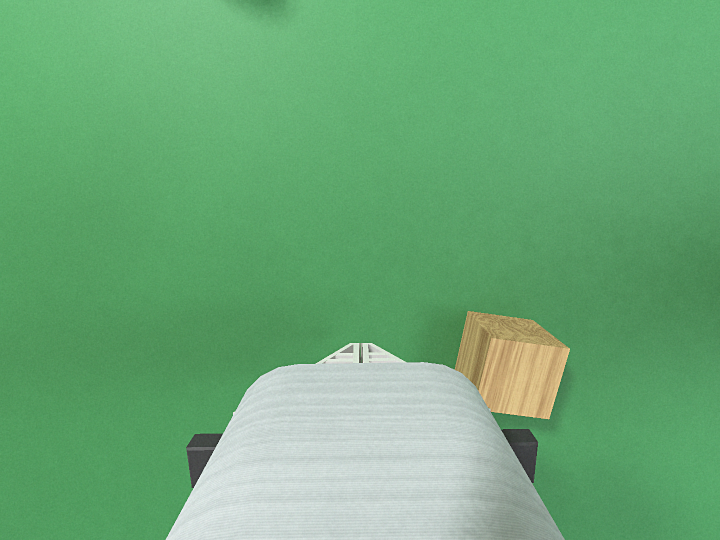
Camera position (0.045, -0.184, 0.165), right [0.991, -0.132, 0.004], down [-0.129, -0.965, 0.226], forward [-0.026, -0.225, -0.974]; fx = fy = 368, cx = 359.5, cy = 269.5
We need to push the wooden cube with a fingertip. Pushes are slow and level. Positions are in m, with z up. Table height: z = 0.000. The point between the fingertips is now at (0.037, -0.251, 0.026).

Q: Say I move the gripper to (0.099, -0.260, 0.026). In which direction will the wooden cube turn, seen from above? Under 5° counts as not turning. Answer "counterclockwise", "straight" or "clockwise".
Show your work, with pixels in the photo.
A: The push goes from (360, 355) to (512, 355).
In the photo, it goes mostly right.
The center of mass is at (505, 361). Projected to the push's height, it's at (515, 373).
The push's line passes above the center of mass.
Pushing right, above the center of mass, turns it clockwise.
Answer: clockwise

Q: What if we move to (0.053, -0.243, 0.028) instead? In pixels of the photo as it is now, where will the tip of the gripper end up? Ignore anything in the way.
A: (398, 331)

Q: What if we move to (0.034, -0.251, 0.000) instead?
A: (355, 330)
